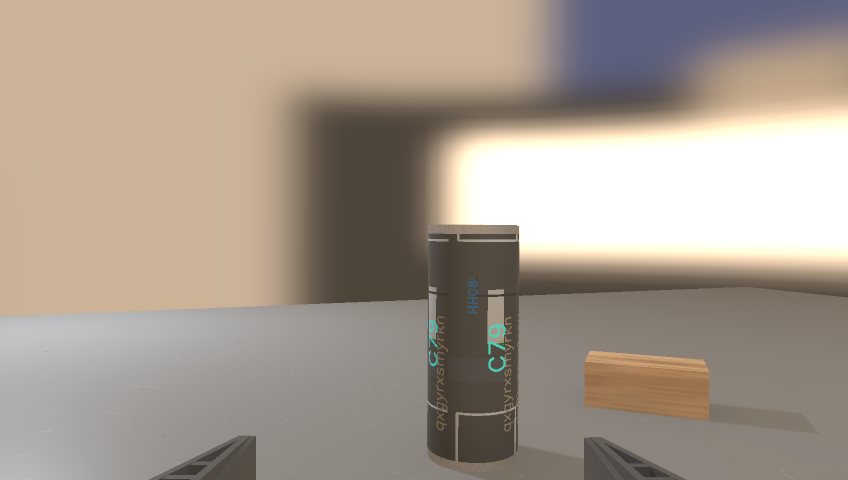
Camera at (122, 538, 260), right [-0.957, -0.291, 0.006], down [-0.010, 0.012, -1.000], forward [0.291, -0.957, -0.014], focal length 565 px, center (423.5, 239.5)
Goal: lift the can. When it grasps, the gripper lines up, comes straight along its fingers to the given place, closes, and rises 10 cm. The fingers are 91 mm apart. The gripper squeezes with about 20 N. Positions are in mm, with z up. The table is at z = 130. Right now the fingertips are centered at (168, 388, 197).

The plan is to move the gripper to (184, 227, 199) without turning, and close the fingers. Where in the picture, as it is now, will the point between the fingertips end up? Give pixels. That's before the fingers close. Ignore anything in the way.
(478, 341)

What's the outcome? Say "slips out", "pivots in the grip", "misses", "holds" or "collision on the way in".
slips out

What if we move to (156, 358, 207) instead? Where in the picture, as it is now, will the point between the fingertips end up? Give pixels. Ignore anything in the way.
(482, 394)

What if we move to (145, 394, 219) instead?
(500, 393)

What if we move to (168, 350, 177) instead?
(452, 474)

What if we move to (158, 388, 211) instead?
(455, 411)

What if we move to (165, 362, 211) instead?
(451, 383)

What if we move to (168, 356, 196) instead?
(448, 424)
